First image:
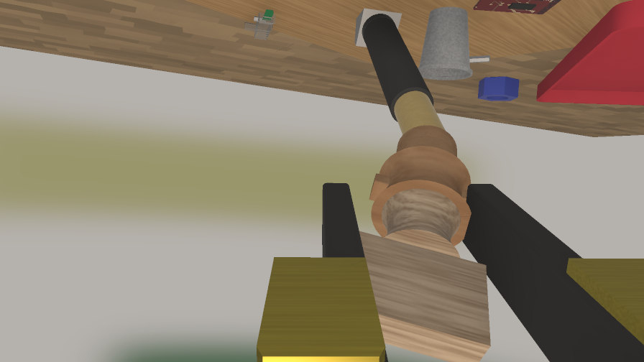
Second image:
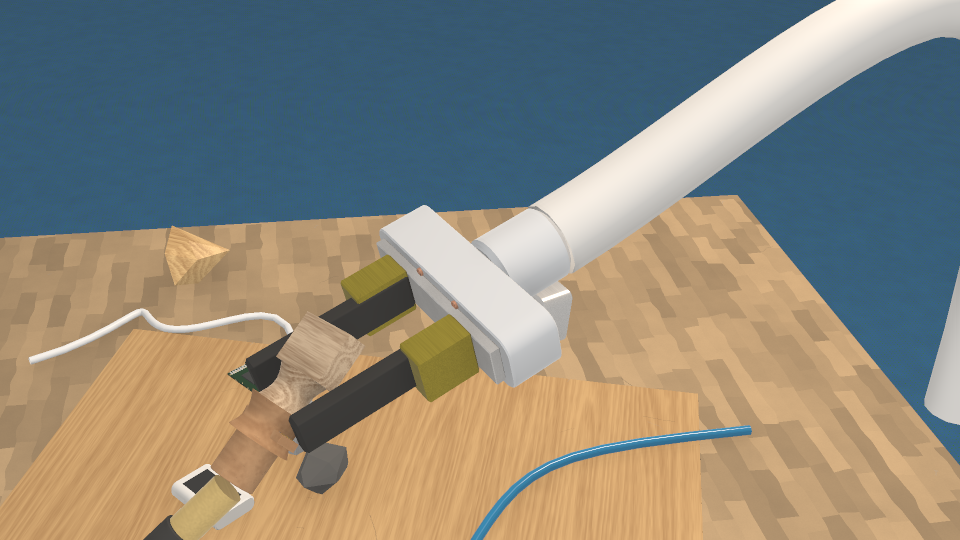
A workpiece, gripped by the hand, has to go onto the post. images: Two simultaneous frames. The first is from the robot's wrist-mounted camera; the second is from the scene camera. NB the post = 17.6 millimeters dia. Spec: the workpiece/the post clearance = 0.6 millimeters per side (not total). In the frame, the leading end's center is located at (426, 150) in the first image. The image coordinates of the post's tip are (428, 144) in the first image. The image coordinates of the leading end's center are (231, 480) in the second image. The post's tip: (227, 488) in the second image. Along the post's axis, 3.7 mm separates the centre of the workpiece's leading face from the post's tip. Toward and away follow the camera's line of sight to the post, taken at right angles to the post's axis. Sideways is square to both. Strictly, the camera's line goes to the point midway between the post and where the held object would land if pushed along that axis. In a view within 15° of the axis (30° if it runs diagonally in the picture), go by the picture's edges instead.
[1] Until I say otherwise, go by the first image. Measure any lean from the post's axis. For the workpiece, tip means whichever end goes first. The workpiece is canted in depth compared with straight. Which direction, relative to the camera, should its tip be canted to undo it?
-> Toward the camera

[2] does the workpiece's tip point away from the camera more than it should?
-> yes

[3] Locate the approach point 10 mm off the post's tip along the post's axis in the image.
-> (434, 158)

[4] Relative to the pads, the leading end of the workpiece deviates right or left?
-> right

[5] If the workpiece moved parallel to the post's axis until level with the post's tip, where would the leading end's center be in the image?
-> (424, 145)

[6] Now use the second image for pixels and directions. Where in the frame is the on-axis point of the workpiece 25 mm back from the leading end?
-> (260, 437)

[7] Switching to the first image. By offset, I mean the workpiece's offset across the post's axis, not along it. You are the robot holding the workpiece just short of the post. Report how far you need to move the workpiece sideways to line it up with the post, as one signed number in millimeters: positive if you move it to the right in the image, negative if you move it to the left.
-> +1.6 mm

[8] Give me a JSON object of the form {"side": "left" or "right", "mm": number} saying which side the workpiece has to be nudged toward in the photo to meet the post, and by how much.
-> {"side": "right", "mm": 1.6}

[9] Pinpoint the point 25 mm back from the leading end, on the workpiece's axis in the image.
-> (423, 186)

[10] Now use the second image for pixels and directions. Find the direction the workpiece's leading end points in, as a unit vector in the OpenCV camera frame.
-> [-0.54, 0.82, -0.19]

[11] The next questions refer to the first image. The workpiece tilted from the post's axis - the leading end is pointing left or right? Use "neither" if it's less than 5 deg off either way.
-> right

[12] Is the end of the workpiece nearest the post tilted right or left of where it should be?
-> right

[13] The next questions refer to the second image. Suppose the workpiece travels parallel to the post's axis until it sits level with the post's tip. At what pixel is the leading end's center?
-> (225, 485)

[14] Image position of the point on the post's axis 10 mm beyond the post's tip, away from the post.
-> (242, 474)
